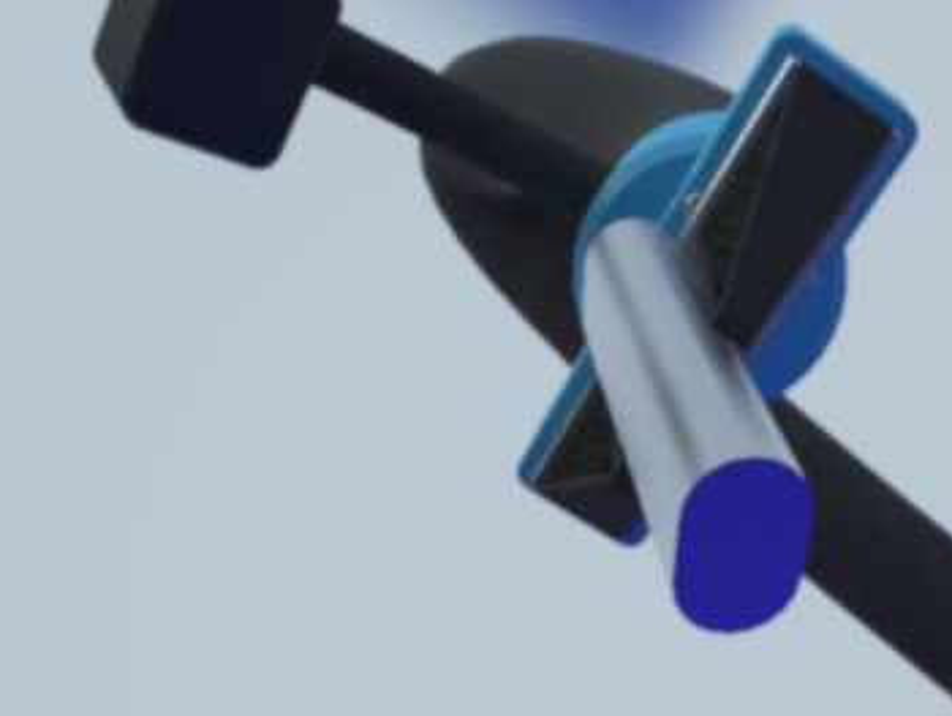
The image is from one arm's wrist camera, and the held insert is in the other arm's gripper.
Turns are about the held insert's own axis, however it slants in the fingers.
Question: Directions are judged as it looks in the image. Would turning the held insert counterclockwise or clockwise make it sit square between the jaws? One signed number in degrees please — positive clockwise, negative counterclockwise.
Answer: 27
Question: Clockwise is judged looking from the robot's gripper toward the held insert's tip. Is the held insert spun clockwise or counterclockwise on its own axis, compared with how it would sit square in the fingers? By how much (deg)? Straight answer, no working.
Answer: Clockwise, 27°
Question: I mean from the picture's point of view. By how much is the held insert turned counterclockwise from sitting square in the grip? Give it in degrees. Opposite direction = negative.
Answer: 27
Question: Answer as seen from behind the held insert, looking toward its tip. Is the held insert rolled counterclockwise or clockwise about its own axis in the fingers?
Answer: Clockwise
